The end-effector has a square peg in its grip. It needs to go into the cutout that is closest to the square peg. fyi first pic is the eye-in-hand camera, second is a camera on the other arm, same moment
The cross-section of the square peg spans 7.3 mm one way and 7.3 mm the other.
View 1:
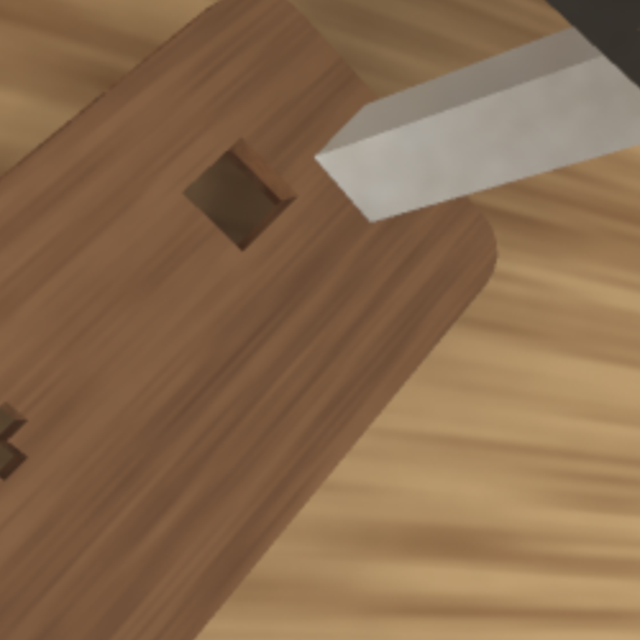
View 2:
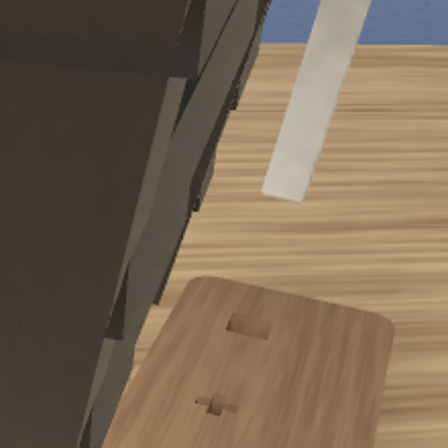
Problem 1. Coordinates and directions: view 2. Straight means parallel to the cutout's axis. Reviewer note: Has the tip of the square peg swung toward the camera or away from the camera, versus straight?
The tip has swung 10° toward the camera.
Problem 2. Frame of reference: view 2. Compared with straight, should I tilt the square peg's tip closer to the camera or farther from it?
Farther from the camera.
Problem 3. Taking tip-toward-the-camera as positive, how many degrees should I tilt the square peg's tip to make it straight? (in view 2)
-10 degrees
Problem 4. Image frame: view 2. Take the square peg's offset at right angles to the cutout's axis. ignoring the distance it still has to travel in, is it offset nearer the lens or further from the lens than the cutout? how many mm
nearer the lens, 0.7 mm
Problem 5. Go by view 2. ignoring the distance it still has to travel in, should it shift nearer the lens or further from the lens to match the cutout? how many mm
further from the lens, 0.7 mm
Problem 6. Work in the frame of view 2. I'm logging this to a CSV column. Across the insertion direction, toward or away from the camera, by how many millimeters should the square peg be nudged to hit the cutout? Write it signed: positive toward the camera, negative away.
-0.7
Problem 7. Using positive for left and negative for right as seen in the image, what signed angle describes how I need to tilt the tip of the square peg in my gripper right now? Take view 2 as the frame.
-4°
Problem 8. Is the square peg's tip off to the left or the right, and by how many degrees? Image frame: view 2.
The left, 4°
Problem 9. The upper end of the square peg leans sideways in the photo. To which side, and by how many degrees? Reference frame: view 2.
Right, 4°
